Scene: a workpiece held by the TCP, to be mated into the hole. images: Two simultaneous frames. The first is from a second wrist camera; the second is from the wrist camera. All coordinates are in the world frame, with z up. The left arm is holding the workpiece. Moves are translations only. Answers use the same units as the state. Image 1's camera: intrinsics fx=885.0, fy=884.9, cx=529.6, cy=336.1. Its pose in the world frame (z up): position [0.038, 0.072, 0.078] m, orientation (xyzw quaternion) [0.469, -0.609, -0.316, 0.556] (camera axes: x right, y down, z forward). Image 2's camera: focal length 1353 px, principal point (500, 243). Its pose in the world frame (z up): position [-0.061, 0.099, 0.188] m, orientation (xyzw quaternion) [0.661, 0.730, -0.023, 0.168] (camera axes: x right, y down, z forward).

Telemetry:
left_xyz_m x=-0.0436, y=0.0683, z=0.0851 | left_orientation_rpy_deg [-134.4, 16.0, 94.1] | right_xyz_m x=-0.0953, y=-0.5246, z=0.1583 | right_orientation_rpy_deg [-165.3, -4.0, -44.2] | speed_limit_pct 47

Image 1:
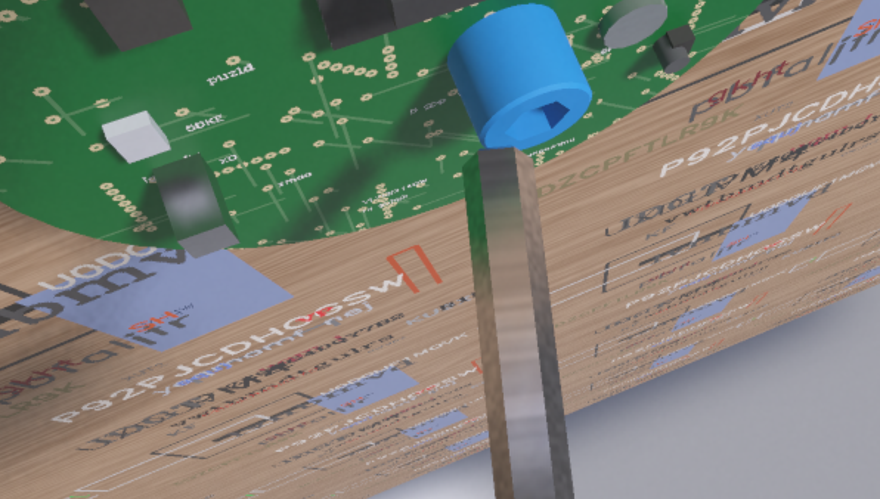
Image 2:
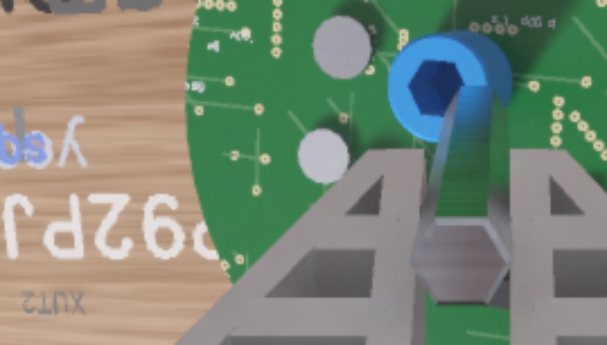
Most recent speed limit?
47%

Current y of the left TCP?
0.0683 m

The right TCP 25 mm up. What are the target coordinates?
x=-0.0953, y=-0.5246, z=0.1833
